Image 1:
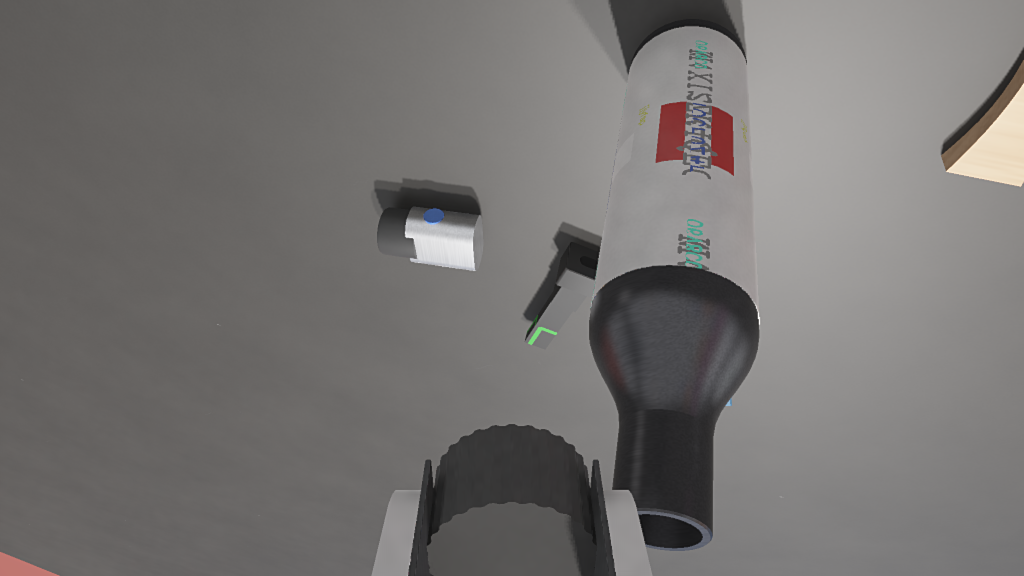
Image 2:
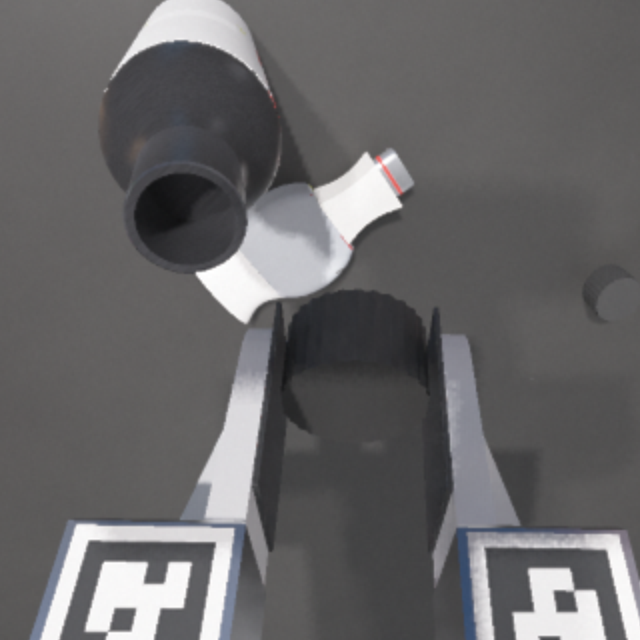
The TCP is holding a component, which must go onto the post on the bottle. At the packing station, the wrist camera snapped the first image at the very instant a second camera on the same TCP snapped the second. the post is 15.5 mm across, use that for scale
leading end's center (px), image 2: [357, 336]
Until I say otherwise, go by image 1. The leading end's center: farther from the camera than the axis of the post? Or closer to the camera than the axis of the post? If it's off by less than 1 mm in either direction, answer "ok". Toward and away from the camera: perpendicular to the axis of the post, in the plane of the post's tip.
closer
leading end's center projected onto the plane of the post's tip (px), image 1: [517, 453]
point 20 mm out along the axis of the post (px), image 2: [180, 295]
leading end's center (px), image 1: [512, 480]
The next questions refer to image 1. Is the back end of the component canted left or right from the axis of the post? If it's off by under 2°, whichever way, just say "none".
right
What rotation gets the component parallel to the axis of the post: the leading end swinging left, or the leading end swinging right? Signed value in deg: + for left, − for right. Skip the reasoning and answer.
-12
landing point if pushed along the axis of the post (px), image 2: [352, 322]
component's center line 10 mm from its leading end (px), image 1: [512, 545]
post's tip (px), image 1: [659, 531]
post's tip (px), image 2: [186, 221]
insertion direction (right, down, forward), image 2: [-0.22, -0.54, 0.81]
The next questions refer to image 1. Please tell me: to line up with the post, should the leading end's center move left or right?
right
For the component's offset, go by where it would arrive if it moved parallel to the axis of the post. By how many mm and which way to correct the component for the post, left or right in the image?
21.4 mm right
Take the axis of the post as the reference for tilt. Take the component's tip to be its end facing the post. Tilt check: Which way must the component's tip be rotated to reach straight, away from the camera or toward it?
The tip must be rotated 18° toward the camera.
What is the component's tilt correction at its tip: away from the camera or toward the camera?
The tip needs 18° toward the camera.
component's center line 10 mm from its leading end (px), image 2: [355, 393]
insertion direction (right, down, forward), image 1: [0.20, -0.75, 0.63]
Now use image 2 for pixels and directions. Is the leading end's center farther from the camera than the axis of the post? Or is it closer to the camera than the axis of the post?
farther
